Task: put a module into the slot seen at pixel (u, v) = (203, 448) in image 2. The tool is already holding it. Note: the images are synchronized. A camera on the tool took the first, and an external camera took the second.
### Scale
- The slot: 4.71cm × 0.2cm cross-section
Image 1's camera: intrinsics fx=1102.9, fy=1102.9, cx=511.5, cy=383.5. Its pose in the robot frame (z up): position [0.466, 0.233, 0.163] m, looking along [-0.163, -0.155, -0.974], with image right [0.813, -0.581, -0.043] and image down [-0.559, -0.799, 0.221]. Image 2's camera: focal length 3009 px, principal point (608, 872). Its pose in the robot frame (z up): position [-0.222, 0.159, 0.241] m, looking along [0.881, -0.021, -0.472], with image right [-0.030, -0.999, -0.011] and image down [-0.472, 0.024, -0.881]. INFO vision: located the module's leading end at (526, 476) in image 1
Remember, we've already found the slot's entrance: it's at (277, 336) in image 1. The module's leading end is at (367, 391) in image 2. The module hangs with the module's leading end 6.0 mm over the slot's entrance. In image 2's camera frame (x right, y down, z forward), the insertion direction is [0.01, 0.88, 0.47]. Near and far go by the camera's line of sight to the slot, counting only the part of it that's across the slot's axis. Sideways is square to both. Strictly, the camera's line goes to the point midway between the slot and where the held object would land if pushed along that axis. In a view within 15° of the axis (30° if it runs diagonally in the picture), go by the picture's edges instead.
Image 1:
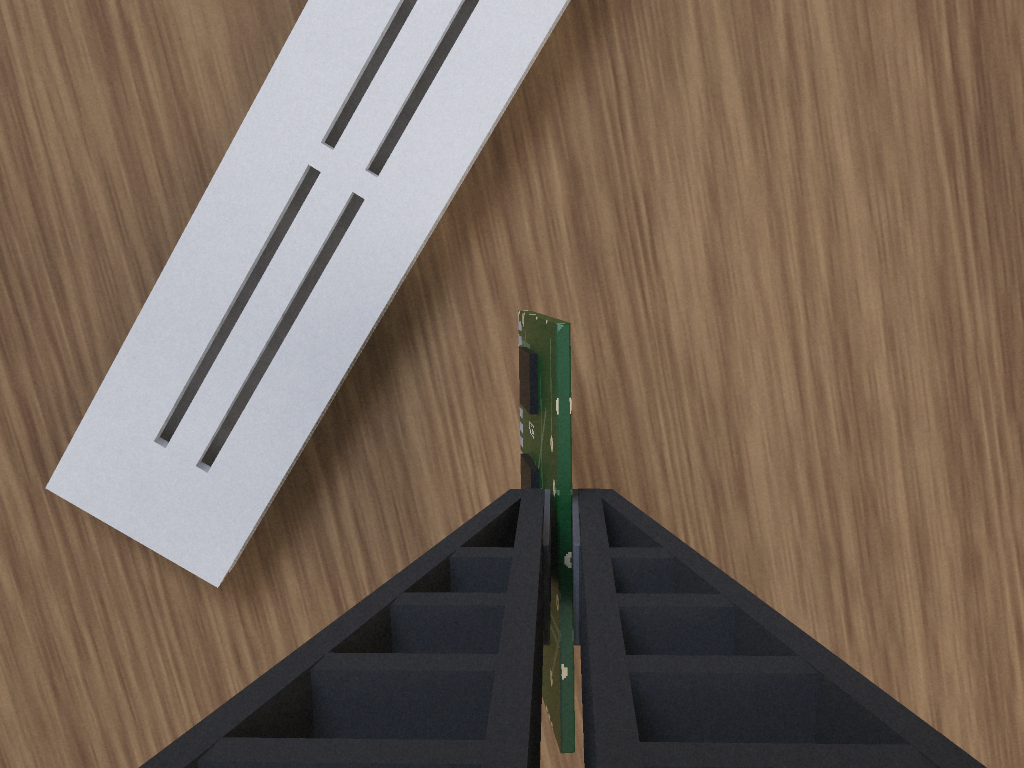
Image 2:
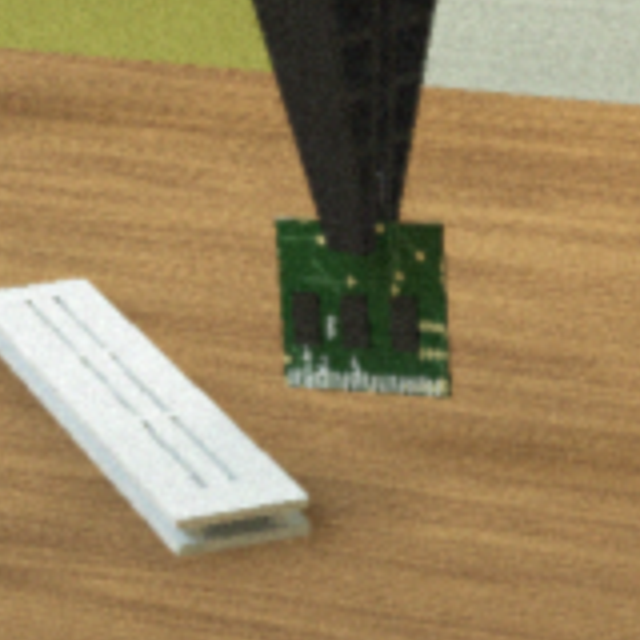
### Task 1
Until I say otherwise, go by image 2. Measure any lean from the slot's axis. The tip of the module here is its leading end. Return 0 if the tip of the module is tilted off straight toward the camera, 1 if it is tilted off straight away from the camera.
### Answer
0

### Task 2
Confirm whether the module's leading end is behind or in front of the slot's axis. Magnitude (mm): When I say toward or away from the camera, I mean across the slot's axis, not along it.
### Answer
15.3 mm behind

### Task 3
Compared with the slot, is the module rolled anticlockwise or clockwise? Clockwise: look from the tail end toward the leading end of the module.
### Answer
anticlockwise

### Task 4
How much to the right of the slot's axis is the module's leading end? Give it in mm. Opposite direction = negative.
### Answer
37.5

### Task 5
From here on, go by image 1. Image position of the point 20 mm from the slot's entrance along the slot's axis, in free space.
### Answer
(237, 365)

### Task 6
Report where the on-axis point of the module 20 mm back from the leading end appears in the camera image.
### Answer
(544, 506)

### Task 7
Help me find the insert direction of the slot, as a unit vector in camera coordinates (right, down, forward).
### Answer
[0.04, -0.22, 0.97]

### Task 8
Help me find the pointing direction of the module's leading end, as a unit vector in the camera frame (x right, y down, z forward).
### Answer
[-0.10, -0.10, 0.99]

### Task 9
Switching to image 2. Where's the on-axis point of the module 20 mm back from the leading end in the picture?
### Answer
(362, 303)

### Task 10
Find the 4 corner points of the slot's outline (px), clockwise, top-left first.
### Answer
(168, 416), (176, 415), (241, 481), (232, 482)

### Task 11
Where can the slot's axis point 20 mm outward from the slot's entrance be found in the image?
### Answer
(197, 362)

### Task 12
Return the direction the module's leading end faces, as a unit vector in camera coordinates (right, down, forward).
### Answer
[0.03, 0.95, 0.30]

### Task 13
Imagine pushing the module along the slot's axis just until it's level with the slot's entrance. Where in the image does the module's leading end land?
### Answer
(368, 416)

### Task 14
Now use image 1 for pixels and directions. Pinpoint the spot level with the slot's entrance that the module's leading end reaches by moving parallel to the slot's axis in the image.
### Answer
(527, 464)

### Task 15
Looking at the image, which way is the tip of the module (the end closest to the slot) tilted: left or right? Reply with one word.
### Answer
left

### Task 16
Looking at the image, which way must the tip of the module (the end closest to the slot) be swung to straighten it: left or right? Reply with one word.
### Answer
right
